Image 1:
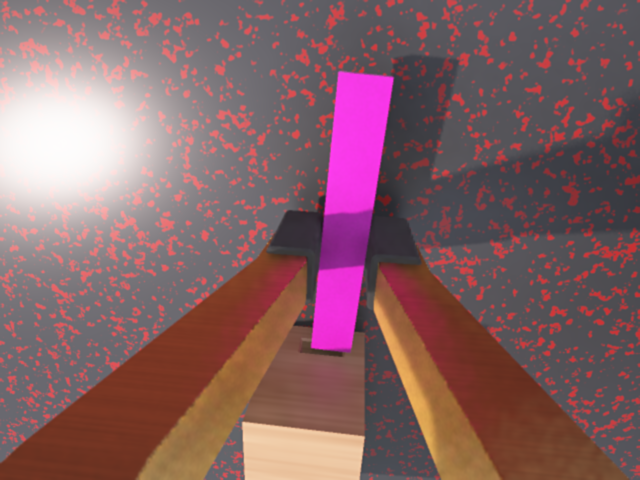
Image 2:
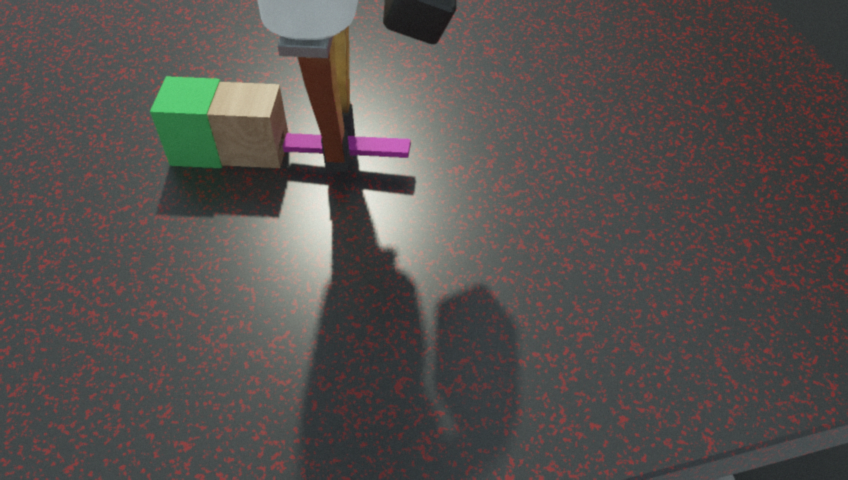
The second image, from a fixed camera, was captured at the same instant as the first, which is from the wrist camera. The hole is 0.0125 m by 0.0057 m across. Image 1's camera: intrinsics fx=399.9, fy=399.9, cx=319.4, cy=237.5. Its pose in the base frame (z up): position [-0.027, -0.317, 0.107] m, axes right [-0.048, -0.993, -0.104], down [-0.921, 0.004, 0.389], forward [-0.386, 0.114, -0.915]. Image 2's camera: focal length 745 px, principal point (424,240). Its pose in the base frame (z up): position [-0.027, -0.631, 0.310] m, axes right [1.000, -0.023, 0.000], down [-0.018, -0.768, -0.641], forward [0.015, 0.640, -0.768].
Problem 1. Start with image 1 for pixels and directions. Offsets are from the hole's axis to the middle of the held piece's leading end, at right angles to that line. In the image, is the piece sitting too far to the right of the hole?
Yes
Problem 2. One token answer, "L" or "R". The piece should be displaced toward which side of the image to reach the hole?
L
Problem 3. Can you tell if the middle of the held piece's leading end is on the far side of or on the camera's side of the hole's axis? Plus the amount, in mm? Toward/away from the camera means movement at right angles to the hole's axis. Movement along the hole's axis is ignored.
camera's side, 2 mm
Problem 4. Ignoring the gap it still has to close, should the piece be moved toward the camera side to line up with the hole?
No
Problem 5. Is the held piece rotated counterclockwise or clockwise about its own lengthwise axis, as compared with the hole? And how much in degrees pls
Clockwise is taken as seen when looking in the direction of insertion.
counterclockwise, 1.1°
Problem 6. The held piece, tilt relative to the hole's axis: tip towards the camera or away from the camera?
away
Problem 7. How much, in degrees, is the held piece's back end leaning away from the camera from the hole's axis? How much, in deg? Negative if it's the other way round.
-2.7
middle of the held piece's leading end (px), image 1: (331,344)
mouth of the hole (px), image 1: (322,347)
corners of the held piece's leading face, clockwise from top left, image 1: (312,337), (350,342), (350,352), (311,347)
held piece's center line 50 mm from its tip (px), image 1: (352,179)
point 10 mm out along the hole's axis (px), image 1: (323,319)
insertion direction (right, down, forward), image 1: [-0.04, 0.92, 0.40]
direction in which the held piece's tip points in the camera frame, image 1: [-0.09, 0.89, 0.44]
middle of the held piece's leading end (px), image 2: (285,142)
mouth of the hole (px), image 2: (282,141)
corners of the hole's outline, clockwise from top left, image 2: (283,131), (284,138), (280,152), (279,145)
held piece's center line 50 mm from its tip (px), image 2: (369,146)
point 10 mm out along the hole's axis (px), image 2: (298,142)
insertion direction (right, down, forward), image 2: [-1.00, -0.05, 0.04]
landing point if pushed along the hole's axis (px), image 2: (280,142)
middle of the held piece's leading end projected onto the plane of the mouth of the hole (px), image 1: (330,353)
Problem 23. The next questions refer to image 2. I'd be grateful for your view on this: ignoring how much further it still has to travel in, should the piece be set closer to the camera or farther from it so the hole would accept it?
farther
